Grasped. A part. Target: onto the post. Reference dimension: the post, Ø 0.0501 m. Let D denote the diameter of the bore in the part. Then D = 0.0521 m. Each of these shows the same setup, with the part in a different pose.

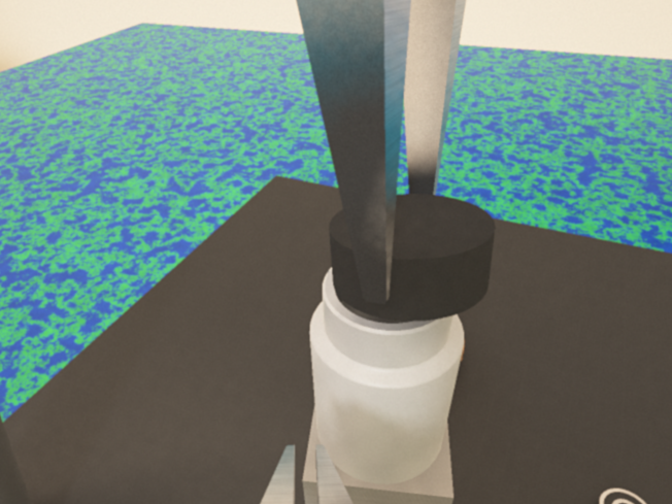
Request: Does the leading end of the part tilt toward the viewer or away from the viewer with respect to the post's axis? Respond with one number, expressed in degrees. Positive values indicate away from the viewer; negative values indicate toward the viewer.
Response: -10

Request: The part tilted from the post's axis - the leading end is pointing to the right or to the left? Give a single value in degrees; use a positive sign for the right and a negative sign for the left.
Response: +4

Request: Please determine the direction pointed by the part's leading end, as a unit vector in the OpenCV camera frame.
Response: [0.08, 0.87, 0.49]

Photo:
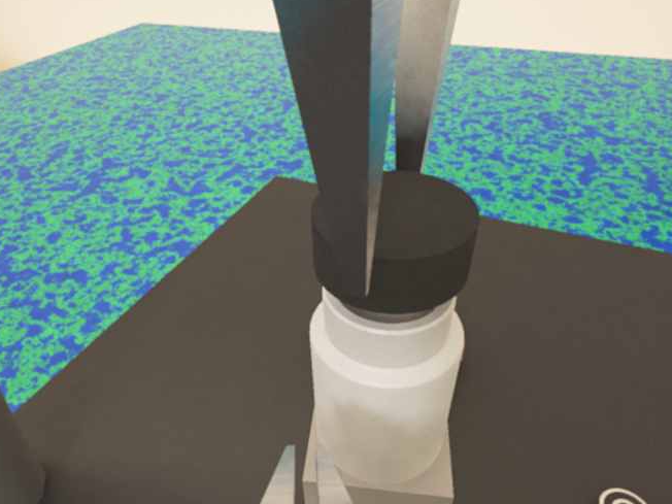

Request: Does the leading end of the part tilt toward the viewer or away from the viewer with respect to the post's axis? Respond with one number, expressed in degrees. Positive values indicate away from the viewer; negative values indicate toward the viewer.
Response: 0

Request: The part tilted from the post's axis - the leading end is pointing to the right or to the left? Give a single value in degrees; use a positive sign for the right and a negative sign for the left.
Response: 0

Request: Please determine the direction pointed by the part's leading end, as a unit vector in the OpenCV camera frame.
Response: [0.05, 0.77, 0.64]

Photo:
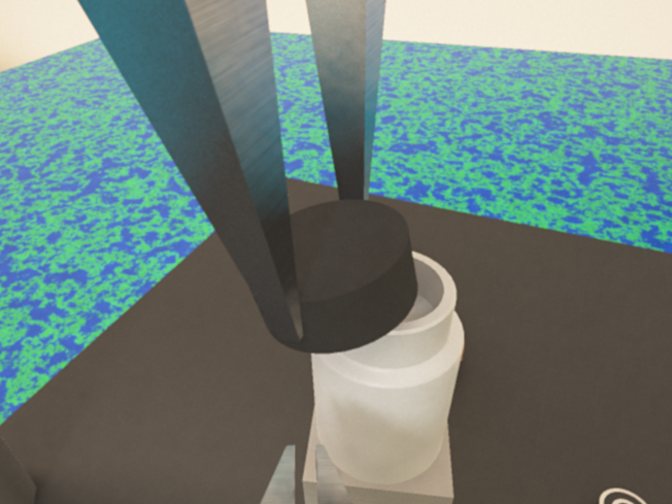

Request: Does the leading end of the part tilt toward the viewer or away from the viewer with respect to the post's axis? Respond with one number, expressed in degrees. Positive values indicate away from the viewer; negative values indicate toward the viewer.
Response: -1

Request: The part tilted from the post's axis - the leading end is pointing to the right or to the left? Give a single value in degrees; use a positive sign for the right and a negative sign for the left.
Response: +12

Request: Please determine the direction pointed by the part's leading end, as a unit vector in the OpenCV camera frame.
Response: [0.26, 0.76, 0.59]
